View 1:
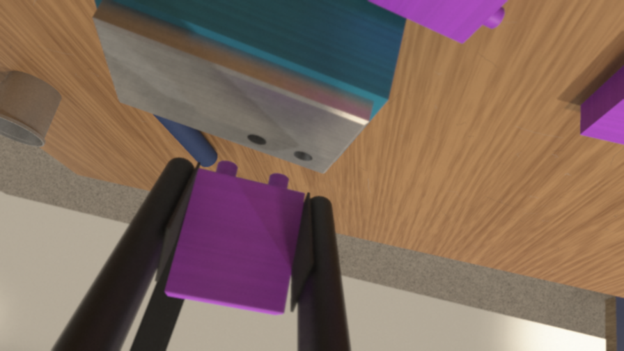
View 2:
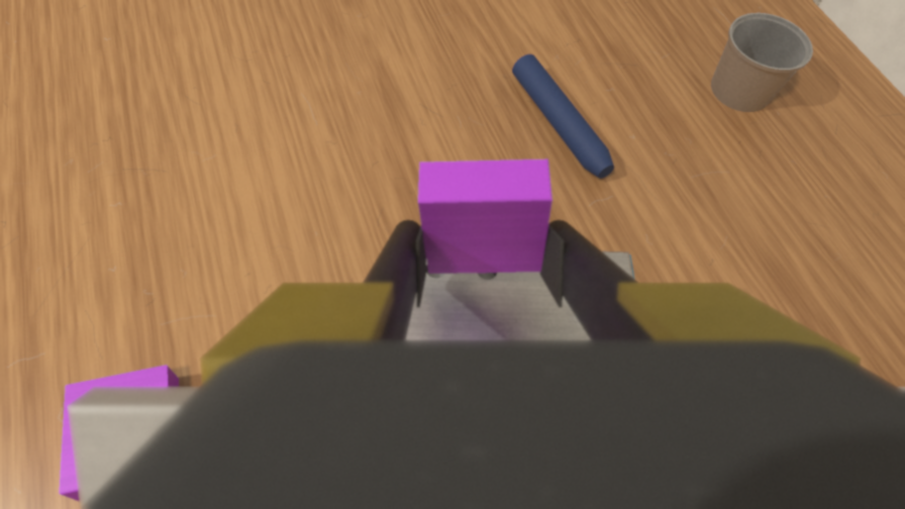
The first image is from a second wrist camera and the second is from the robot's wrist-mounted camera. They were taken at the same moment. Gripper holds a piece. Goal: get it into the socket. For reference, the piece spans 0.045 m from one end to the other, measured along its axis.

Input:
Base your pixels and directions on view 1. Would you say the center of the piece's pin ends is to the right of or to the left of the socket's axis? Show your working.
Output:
Tip at x=254, y=170, socket at x=280, y=148
Gap along the axis ≈ 13.5 mm
Pushed straight in, it lands at x=265, y=136
Its miss has a component of 17.1 px left
Scale that way ≈ 2.8 px/mm
Offset = 17.1 / 2.8 = 6.1 mm
=> left

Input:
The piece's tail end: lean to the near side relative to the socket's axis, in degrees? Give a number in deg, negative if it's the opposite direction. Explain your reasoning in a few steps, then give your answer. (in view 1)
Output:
If it were straight, the piece would be seen about 69° from end-on
It's seen about 70° from end-on
Its tail end leans 70 - 69 = 1° to the far side, so its tip points to the near side
=> -1

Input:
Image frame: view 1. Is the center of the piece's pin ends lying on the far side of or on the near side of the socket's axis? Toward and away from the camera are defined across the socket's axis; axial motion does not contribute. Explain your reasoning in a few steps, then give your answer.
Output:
View 1: tip at x=254, y=170, socket at x=280, y=148
View 2: tip at x=484, y=264, socket at x=461, y=269
Let g be the gap along the axis, d the offset away from view 1's camera, and s the offset to the right in view 1
s ≈ -6.1 mm
In view 1 it looks 9.9 mm out along the axis: 0.91 g + 0.42 d + 0.01 s = 9.9
In view 2 it looks 2.9 mm out along the axis: 0.49 g + 0.86 d - 0.15 s = 2.9
Solving: g = 13.4 mm, d = -5.3 mm
=> near side
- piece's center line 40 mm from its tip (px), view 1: x=227, y=289
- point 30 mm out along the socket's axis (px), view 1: x=255, y=224
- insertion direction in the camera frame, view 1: [0.25, -0.89, 0.39]
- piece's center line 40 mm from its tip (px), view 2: x=484, y=190
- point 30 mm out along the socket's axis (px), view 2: x=468, y=222
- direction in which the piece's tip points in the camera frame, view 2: [0.04, 0.52, 0.85]
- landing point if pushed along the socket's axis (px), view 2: x=480, y=283
